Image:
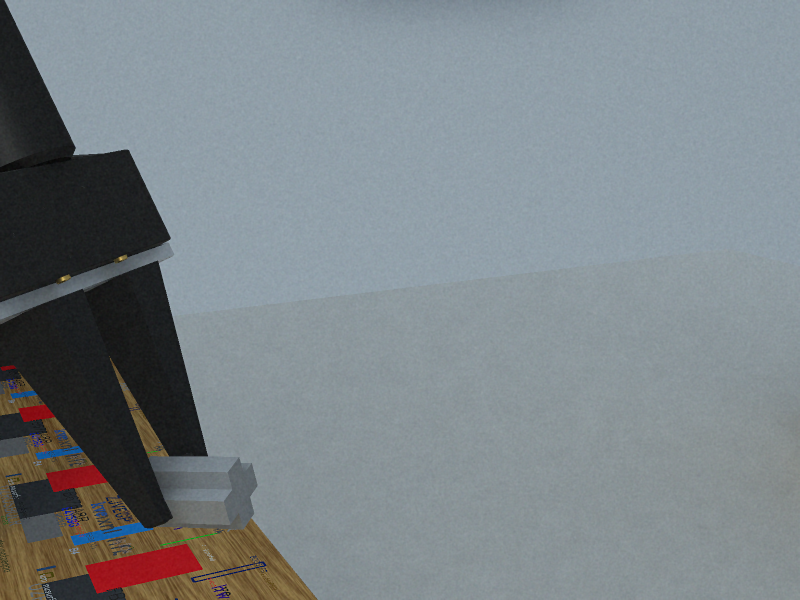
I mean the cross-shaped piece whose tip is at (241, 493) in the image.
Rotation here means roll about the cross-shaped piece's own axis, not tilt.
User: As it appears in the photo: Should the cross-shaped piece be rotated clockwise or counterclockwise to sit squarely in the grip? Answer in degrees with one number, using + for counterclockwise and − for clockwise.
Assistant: -11
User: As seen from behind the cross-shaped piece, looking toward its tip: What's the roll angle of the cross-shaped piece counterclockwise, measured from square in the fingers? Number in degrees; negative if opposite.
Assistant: -11
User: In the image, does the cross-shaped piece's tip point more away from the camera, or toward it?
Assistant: toward
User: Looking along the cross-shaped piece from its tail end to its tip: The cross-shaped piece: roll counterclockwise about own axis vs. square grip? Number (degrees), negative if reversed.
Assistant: -11
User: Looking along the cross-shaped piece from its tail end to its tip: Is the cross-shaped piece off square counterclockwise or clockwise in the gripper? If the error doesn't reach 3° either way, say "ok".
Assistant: clockwise
